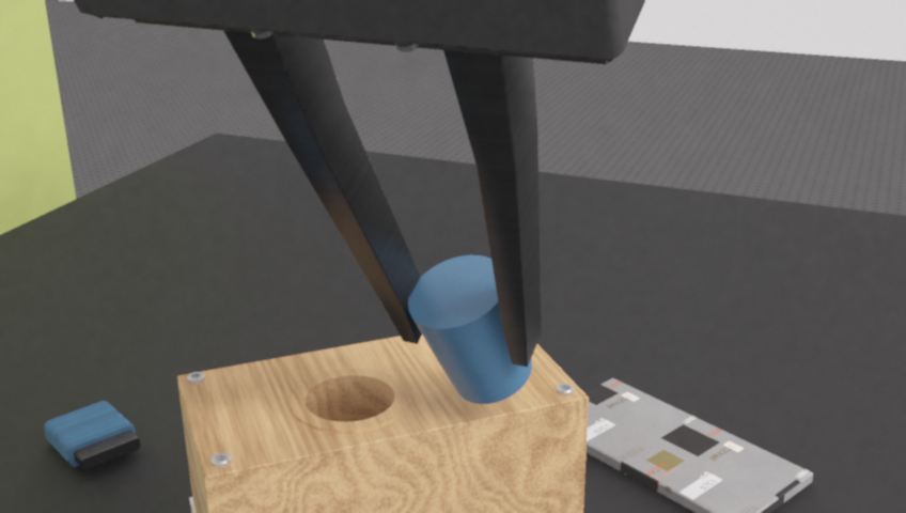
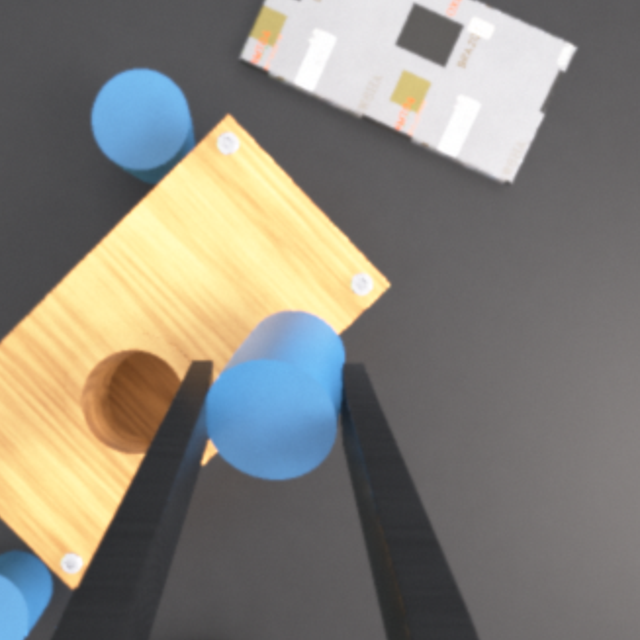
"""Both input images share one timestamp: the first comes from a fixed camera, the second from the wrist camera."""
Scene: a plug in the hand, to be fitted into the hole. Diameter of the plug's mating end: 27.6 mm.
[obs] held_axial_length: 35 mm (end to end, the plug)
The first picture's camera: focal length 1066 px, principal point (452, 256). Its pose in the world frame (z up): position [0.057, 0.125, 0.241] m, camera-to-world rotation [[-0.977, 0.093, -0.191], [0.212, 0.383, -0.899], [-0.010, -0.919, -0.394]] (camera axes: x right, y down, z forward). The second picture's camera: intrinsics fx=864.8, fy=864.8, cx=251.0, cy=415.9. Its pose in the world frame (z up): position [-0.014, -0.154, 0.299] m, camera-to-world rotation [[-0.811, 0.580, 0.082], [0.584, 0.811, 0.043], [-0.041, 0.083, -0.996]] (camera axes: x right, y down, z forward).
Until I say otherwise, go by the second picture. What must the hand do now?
Swing the plug's rear end 9 degrees right and 23 degrees up in the image, pivoting on its leading end. Shift the plug 43 mm left and 12 mm down in the image. Then guide it straight in.
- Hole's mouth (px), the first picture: (350, 397)
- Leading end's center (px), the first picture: (492, 372)
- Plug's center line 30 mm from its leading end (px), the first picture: (462, 303)
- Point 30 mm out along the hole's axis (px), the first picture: (345, 311)
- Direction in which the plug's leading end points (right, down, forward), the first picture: [0.31, 0.72, 0.62]
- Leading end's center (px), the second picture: (295, 356)
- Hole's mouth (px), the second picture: (133, 402)
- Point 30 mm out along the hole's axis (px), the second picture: (110, 410)
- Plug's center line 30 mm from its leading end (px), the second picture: (273, 410)
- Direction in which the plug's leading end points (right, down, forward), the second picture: [0.20, -0.46, 0.87]
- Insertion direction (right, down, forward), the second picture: [0.04, -0.08, 1.00]
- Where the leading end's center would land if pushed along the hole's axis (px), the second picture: (294, 355)
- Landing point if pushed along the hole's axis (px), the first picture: (492, 406)
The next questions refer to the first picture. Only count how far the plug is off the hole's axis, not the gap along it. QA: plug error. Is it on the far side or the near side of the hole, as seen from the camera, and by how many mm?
Near side, 8 mm
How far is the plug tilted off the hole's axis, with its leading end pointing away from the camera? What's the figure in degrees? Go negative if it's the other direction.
17
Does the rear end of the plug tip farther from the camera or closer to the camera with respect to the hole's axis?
Closer
